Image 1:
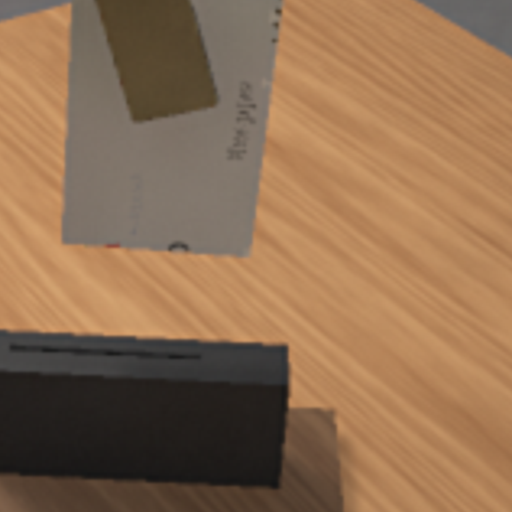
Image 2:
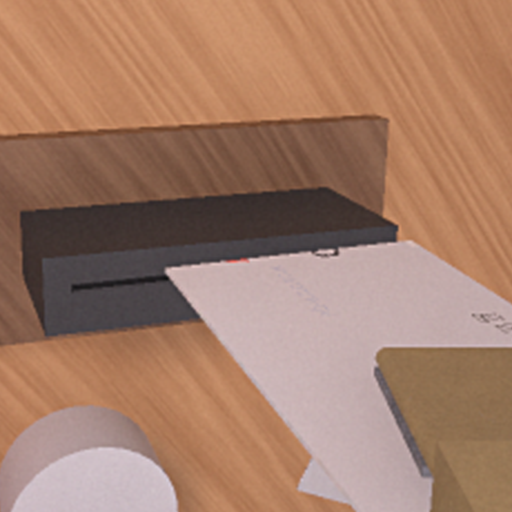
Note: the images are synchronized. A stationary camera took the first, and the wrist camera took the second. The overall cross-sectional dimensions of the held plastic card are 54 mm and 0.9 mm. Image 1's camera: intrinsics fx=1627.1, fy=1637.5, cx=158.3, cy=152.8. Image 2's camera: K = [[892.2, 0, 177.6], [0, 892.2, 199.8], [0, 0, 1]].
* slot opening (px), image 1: [106, 352]
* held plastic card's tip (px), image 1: [155, 250]
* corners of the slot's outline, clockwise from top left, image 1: [15, 346], [196, 355], [196, 358], [15, 348]
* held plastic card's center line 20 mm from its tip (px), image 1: [160, 194]
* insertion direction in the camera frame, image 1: [-0.04, 0.85, 0.53]
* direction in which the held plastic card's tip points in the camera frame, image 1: [-0.07, 0.81, 0.58]
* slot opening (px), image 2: [191, 276]
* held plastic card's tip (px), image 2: [293, 255]
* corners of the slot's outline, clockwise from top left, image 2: [78, 285], [296, 263], [296, 268], [78, 291]
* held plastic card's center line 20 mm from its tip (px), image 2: [341, 296]
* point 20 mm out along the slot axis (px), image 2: [220, 308]
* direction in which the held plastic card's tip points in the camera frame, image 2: [-0.32, -0.31, 0.90]
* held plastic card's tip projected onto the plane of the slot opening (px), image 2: [244, 218]
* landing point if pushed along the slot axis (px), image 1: [152, 326]
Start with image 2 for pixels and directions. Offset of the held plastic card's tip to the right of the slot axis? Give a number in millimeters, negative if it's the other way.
13
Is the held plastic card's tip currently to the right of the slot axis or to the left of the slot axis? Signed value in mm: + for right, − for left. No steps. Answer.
13
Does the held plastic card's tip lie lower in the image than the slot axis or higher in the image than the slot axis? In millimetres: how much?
13 mm higher
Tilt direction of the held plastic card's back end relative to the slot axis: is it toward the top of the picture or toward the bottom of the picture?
down
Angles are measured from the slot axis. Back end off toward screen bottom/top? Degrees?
Toward screen bottom, 4°
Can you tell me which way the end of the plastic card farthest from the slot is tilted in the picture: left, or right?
Right
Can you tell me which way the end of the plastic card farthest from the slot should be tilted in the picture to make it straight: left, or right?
Left
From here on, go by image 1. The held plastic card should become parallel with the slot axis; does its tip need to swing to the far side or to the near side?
near side
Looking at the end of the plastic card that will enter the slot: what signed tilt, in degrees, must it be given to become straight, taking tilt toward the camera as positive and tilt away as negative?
4°
